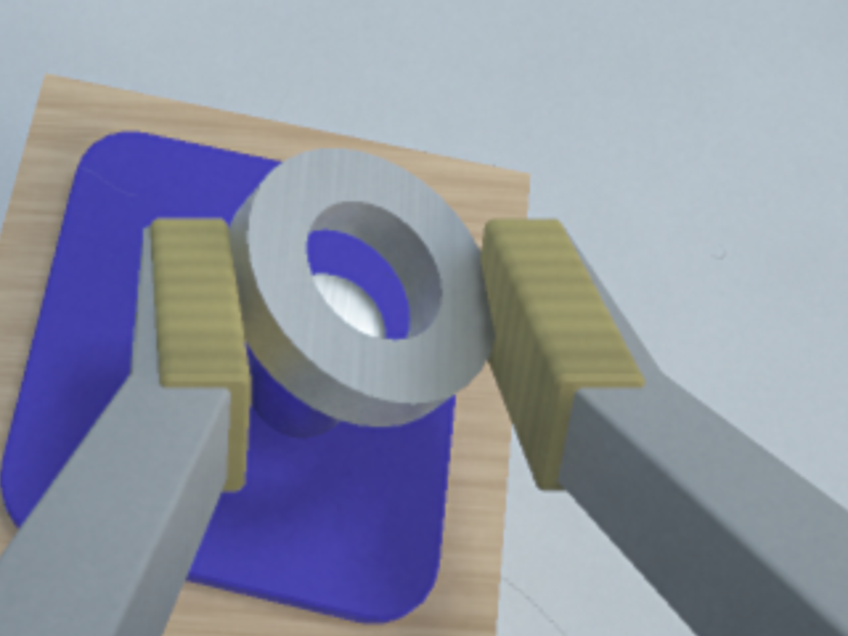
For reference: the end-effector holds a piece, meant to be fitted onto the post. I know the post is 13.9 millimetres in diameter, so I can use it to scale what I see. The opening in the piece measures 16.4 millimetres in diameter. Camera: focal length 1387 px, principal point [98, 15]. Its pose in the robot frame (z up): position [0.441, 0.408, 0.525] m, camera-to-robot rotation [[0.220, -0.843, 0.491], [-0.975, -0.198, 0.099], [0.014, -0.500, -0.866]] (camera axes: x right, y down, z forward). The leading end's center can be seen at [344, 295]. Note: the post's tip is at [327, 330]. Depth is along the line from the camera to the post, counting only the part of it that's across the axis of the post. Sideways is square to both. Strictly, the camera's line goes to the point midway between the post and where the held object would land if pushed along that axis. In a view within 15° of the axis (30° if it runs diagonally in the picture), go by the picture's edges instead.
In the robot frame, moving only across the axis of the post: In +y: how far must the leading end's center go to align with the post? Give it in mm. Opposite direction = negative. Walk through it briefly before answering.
Move right ≈ 0.0 mm, along [-0.30, -0.95, 0.00]
Move away from the camera ≈ 0.0 mm, along [0.95, -0.30, 0.00]
y: 0.0 × -0.95 + 0.0 × -0.3 = 0.0 mm
Answer: 0.0

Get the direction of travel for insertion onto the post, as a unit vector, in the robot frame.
[0.00, 0.00, -1.00]

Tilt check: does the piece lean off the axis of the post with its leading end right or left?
left

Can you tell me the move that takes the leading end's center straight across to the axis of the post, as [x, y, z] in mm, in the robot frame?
[0.0, -0.1, 0.0]

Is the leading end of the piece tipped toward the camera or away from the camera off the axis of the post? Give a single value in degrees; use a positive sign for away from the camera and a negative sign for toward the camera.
-18

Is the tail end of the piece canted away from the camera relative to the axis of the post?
yes

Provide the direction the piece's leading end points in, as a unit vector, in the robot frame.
[-0.21, 0.30, -0.93]
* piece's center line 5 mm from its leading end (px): [367, 275]
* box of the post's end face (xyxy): [268, 274, 385, 388]
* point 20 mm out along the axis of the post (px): [356, 273]
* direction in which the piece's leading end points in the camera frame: [-0.35, 0.58, 0.73]
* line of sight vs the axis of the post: 20°
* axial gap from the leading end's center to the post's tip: 12.6 mm
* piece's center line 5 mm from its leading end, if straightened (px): [352, 280]
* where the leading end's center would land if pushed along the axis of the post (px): [326, 330]
